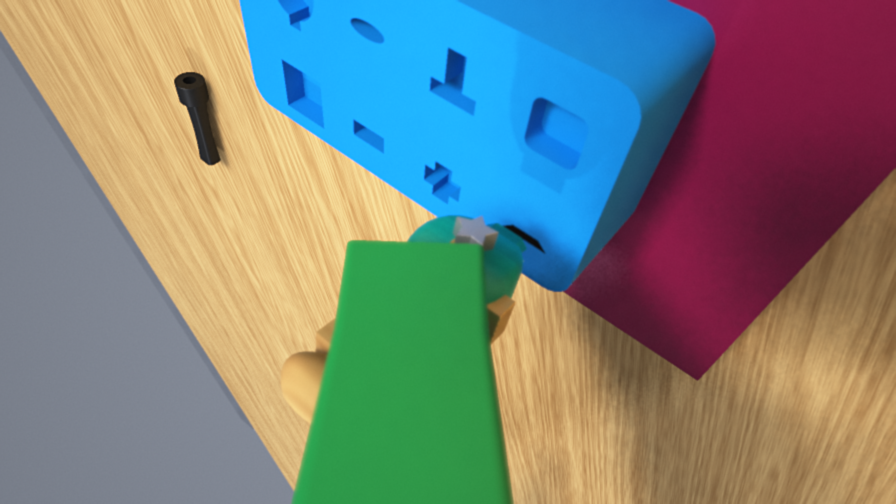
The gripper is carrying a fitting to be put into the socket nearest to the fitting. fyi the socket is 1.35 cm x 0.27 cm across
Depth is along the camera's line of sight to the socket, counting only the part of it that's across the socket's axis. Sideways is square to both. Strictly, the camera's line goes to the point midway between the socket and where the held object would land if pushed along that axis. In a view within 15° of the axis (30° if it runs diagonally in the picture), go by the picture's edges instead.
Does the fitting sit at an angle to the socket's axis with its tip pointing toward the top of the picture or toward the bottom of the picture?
Down
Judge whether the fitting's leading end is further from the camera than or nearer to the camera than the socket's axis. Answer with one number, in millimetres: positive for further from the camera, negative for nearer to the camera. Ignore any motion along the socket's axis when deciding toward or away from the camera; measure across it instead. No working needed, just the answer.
-8.3
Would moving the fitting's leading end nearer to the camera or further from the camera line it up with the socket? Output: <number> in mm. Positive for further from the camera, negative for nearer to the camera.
8.3
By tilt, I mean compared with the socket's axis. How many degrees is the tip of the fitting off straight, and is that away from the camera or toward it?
7°, away from the camera
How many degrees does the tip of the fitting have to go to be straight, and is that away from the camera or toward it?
7°, toward the camera
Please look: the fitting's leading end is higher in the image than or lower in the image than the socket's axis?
Higher
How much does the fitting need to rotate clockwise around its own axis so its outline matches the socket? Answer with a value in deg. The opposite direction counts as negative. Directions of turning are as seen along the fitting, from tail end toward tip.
0
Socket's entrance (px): (524, 236)
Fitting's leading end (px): (508, 233)
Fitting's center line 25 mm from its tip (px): (439, 290)
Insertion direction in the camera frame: [0.63, -0.56, 0.54]
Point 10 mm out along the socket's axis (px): (500, 259)
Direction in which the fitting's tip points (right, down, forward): [0.61, -0.47, 0.63]
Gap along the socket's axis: 9.4 mm
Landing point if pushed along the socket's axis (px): (531, 211)
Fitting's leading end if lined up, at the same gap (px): (502, 257)
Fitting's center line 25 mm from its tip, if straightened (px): (437, 300)
